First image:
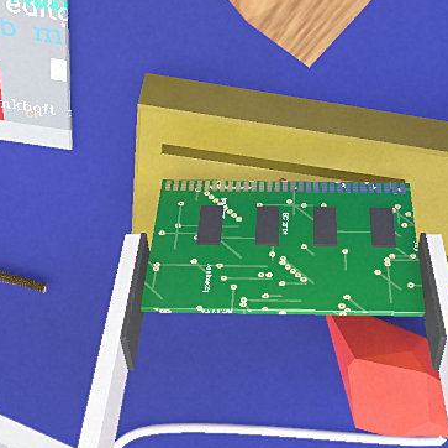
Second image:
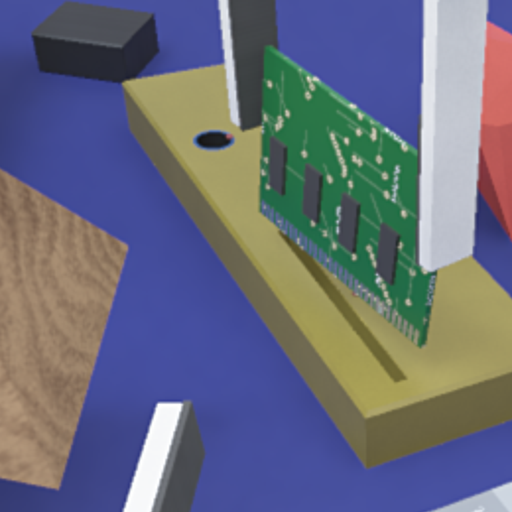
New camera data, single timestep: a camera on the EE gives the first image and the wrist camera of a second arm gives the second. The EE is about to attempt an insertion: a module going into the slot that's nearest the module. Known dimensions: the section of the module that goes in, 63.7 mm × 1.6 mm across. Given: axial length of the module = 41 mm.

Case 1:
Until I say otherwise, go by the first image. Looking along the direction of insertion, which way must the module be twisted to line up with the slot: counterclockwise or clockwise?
clockwise

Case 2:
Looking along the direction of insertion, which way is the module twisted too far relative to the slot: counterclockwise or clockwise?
counterclockwise

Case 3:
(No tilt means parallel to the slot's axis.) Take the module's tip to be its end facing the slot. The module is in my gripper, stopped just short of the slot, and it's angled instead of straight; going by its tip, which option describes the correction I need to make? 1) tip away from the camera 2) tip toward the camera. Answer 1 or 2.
1
